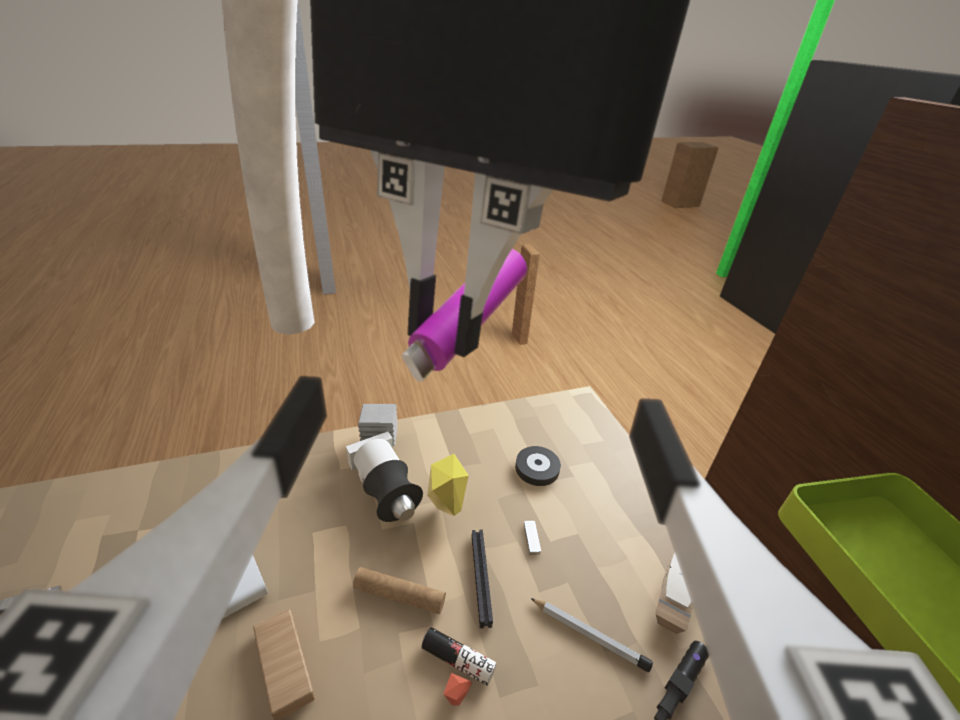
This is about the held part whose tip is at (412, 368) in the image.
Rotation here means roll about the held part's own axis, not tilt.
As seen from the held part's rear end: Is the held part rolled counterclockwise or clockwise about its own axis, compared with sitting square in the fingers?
Clockwise
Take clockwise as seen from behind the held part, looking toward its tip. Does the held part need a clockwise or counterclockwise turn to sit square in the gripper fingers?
Counterclockwise
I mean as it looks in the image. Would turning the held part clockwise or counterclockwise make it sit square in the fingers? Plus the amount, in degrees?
Clockwise, 25 degrees
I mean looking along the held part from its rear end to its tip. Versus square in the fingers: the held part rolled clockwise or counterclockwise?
Clockwise
